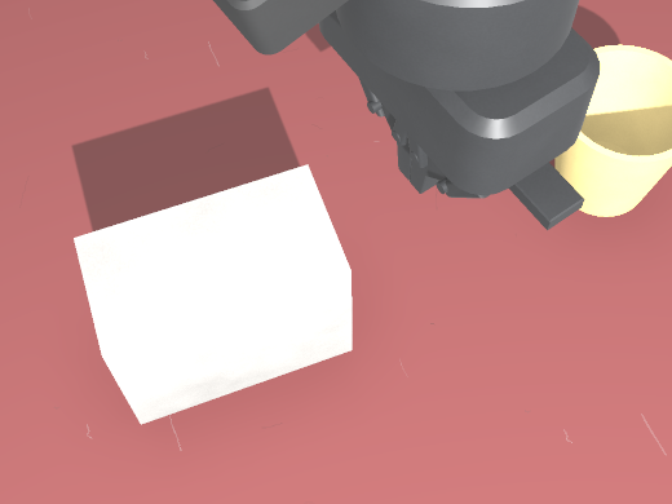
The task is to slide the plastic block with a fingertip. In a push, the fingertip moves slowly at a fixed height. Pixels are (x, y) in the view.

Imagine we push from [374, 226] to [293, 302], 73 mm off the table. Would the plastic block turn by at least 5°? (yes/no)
yes
